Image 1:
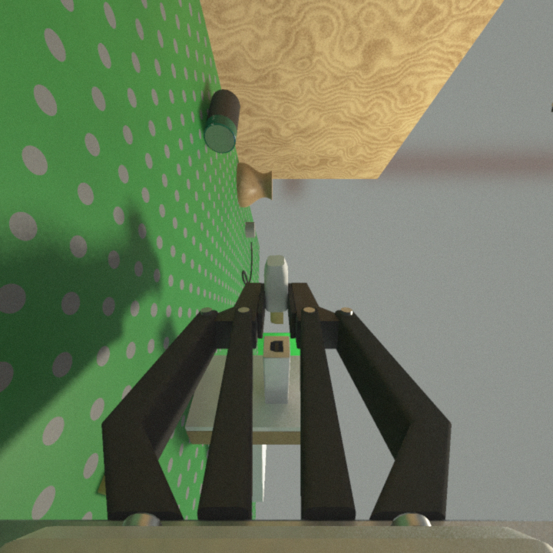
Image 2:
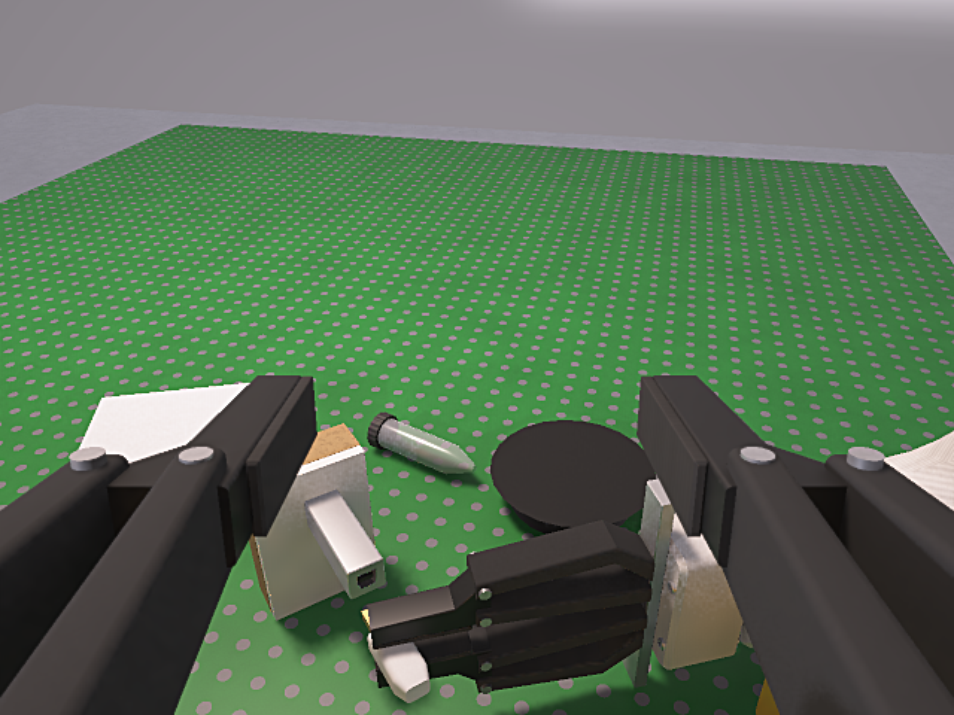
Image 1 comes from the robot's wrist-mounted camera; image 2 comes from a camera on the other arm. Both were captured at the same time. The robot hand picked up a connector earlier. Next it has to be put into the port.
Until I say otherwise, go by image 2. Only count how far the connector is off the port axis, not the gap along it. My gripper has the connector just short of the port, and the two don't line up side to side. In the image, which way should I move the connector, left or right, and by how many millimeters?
Right, 5.6 mm
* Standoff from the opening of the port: 17.1 mm
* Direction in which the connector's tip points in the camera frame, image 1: [0.01, 0.81, 0.59]
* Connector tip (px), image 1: x=276, y=319
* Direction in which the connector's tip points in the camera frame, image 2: [-0.52, -0.45, 0.72]
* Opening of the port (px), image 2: x=367, y=579
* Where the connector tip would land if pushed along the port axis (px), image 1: x=276, y=338

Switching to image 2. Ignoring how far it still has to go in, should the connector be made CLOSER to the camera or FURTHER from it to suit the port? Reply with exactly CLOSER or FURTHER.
FURTHER
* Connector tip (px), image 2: x=371, y=613
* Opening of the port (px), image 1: x=276, y=346
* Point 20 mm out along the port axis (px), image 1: x=276, y=323
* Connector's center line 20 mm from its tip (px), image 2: x=392, y=649
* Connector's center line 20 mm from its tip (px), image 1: x=276, y=293

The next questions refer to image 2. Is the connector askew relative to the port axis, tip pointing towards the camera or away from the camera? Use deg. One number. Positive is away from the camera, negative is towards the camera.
-0.8
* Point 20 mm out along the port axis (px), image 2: x=387, y=612
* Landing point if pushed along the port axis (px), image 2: x=354, y=584
